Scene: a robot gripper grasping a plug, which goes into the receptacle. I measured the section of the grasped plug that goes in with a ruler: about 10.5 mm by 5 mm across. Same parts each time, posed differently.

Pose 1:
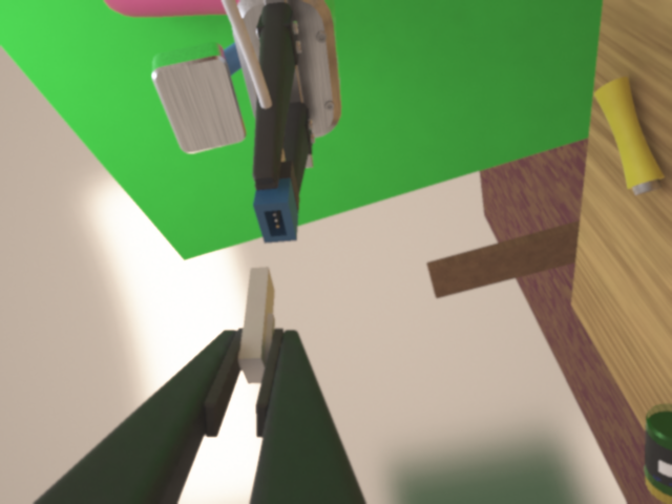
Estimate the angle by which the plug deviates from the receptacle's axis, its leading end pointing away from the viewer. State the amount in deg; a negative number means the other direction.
-0.3

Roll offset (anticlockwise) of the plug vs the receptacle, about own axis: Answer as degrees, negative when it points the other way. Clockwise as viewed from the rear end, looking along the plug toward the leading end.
-2.3

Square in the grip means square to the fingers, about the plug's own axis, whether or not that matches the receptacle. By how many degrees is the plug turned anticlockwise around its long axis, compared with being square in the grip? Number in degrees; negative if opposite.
5.6

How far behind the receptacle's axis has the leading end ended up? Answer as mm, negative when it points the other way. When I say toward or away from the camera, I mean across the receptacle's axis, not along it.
-0.3

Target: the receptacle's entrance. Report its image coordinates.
(275, 223)

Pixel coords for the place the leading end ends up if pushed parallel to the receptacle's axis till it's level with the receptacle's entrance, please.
(270, 222)

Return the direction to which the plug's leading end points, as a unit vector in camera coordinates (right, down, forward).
[-0.03, -0.73, 0.69]

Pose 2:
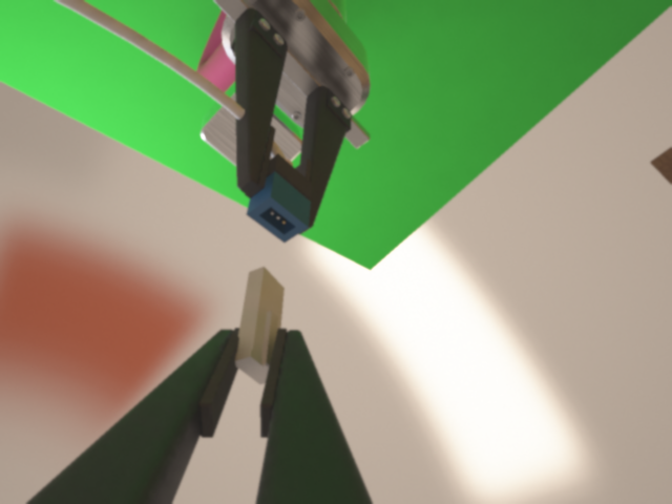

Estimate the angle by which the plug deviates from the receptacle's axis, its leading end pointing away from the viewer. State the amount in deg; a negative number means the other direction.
1.7

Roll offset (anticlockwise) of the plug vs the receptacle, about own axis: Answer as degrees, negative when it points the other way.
-13.9

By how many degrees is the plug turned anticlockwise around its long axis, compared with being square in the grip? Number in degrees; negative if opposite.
29.2

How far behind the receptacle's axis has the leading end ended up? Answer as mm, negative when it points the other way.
2.0

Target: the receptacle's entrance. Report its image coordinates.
(277, 221)

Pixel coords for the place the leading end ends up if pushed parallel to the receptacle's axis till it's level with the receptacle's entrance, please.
(275, 225)

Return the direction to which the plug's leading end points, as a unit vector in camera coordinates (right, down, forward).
[-0.01, -0.72, 0.70]

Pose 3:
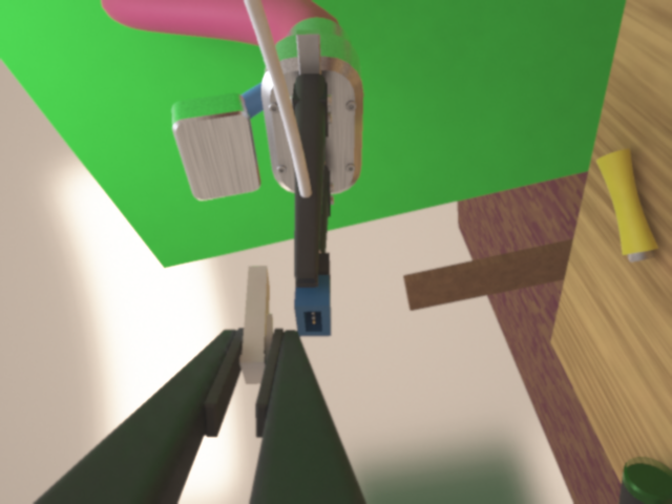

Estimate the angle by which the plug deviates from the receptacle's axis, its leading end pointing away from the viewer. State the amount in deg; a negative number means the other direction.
-4.4

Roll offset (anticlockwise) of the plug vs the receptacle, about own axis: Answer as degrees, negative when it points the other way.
-3.2

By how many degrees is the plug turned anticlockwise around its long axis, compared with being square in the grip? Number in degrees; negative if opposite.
-0.1

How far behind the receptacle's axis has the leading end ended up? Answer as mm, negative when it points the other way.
-20.8

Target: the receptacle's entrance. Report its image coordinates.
(313, 321)

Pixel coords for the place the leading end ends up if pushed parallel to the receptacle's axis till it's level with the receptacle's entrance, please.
(259, 274)

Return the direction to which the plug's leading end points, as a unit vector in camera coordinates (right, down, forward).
[-0.06, -0.77, 0.63]

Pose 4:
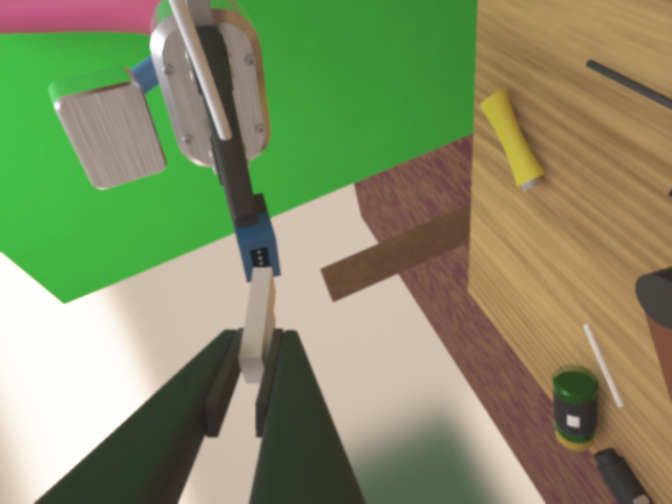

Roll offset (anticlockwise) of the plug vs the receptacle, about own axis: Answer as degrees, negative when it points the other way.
0.8

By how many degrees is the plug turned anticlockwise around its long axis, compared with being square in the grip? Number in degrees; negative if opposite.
3.2

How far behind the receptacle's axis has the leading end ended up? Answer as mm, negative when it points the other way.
-2.8

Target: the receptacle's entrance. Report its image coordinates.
(261, 261)

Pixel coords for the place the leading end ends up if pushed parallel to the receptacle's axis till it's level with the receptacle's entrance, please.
(259, 255)

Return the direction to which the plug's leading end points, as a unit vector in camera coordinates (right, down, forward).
[-0.01, -0.72, 0.70]

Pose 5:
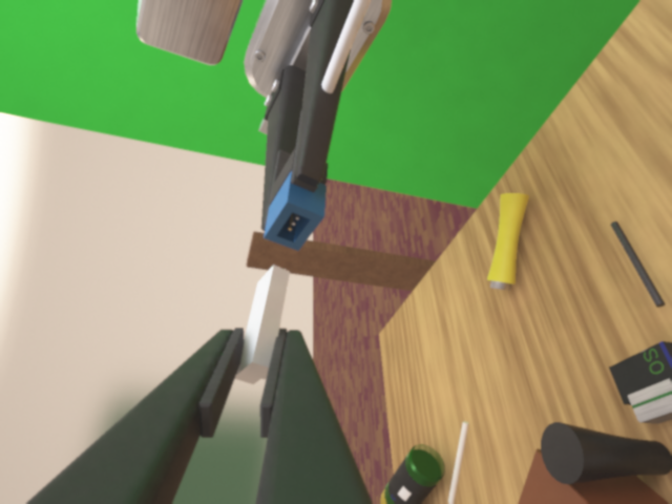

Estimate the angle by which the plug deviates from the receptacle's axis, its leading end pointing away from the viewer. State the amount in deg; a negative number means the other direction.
-1.0

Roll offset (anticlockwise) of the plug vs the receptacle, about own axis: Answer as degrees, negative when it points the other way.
-2.8

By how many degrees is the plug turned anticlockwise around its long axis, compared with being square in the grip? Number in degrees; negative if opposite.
-29.4

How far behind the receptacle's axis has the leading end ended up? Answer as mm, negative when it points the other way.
10.4

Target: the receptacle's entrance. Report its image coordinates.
(293, 228)

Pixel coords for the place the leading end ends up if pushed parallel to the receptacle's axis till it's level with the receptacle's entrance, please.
(277, 249)

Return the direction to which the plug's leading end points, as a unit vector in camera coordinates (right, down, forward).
[0.09, -0.77, 0.63]

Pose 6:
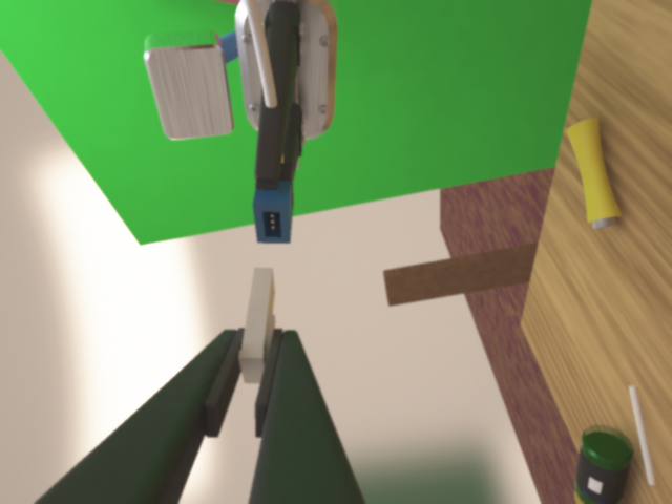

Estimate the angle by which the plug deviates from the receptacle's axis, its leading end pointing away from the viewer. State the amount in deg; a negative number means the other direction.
0.0

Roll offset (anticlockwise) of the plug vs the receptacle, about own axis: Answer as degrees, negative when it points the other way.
0.0

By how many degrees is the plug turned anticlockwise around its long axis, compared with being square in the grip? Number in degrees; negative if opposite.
0.0

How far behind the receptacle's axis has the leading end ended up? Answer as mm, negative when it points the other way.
0.0

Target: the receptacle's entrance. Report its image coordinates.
(272, 225)

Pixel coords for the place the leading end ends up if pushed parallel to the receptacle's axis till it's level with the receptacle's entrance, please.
(272, 225)

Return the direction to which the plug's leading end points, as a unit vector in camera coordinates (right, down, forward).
[-0.01, -0.72, 0.70]

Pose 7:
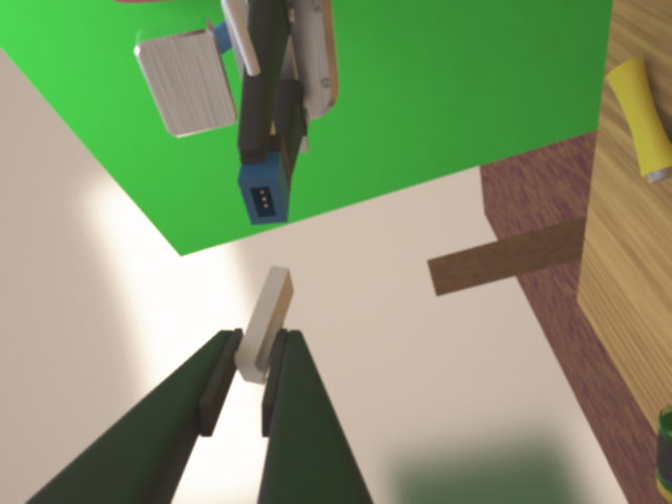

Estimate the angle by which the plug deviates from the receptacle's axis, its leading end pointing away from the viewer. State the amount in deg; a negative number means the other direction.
-6.8

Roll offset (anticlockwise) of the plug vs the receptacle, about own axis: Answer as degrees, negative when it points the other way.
-2.2

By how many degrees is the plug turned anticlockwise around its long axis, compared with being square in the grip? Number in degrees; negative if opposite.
6.4

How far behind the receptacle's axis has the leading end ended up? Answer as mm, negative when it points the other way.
11.5

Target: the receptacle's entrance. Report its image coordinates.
(263, 202)

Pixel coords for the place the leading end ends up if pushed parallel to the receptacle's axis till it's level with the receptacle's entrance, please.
(287, 234)

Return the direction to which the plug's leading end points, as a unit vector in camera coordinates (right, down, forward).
[0.22, -0.75, 0.62]

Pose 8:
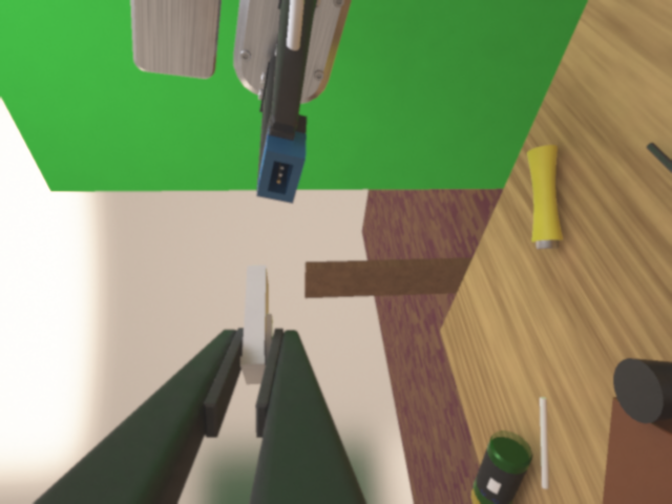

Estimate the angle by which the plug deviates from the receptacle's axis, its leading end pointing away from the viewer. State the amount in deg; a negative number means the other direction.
-4.6

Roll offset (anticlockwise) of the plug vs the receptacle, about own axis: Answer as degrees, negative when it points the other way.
14.0

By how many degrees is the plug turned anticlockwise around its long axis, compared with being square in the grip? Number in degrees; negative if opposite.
-0.2

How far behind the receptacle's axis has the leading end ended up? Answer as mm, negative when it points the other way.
17.7

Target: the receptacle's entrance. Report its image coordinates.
(280, 178)

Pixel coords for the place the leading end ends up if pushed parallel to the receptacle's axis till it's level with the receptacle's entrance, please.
(264, 222)

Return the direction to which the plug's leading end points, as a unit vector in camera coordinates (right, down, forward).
[-0.07, -0.79, 0.61]
